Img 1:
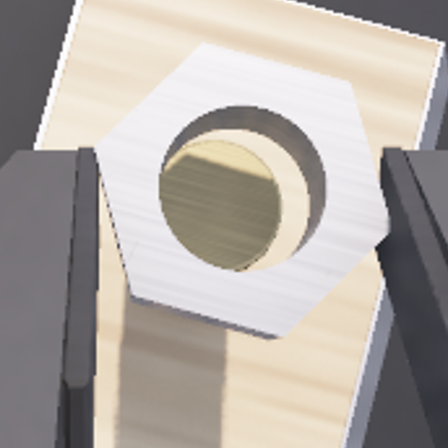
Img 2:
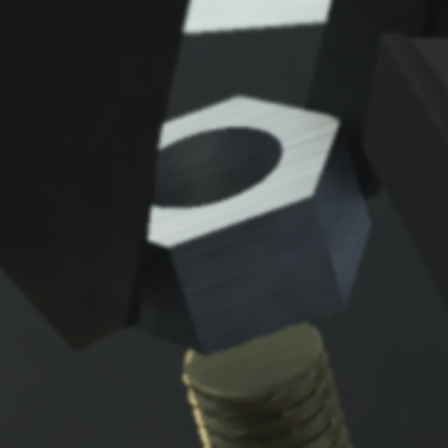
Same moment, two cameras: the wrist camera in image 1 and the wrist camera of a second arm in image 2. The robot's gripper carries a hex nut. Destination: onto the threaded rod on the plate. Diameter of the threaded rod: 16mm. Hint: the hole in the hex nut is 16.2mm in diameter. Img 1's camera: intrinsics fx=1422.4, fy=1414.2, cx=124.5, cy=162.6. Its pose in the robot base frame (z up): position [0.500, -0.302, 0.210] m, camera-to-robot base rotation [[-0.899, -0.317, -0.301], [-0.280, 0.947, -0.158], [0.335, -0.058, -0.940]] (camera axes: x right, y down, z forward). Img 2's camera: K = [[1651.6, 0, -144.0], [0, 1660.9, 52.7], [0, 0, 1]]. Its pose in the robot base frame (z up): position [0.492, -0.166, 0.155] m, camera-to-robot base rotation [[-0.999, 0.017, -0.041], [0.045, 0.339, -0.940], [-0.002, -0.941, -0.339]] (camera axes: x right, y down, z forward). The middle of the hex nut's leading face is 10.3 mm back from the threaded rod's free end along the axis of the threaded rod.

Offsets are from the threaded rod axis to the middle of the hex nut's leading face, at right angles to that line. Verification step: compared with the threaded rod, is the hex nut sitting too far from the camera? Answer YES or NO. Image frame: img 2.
NO
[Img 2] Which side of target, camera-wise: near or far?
Near.
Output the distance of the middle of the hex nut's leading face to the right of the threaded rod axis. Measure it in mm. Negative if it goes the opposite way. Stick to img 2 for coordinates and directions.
1.1
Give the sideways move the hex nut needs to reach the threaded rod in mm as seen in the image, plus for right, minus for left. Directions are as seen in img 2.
-1.1 mm
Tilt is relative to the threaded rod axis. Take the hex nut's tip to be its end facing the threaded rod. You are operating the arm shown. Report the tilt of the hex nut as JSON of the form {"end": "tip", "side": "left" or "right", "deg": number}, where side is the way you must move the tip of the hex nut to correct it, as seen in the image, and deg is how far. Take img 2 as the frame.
{"end": "tip", "side": "left", "deg": 2}
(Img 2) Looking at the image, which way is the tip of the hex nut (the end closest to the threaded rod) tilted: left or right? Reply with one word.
right
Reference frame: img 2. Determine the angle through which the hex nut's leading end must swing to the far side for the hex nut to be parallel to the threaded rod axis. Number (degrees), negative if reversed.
-1
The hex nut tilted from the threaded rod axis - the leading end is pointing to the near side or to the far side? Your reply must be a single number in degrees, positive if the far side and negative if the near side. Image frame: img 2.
1
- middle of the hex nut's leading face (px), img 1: (232, 204)
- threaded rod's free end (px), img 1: (215, 205)
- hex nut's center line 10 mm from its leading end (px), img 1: (239, 192)
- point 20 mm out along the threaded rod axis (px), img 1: (235, 182)
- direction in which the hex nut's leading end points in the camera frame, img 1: [0.00, 0.15, 0.99]
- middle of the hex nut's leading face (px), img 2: (240, 273)
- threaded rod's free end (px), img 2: (251, 351)
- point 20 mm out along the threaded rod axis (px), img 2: (208, 195)
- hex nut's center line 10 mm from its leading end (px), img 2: (215, 195)
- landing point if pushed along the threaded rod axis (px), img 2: (262, 352)
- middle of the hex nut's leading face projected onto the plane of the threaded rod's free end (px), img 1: (221, 215)
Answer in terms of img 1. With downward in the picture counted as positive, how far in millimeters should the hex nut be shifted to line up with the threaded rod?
-1.1 mm
